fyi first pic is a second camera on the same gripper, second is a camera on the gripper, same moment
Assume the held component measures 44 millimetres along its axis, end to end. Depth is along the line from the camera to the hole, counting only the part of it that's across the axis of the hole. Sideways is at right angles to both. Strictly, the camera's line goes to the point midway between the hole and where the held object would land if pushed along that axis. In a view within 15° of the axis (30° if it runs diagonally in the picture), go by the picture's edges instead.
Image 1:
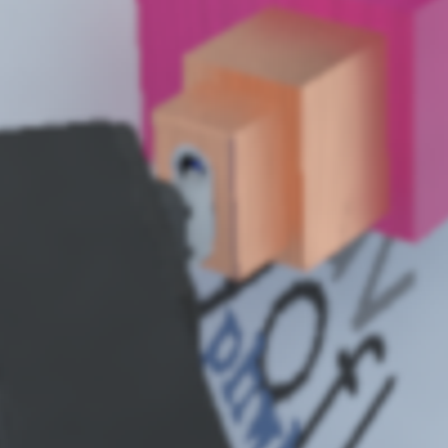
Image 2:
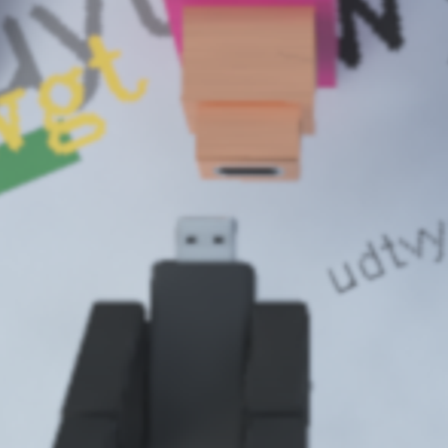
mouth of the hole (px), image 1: [193, 197]
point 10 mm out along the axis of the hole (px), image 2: [247, 238]
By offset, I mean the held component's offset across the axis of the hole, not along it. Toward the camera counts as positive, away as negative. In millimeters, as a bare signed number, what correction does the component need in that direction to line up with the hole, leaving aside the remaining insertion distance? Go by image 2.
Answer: -7.4
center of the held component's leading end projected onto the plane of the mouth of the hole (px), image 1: [265, 170]
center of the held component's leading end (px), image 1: [200, 213]
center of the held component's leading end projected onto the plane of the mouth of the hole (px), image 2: [208, 151]
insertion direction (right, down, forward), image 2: [0.01, -0.97, 0.23]
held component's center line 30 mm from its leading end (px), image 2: [197, 436]
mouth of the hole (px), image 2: [248, 171]
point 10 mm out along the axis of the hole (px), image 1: [125, 241]
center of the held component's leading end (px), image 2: [206, 219]
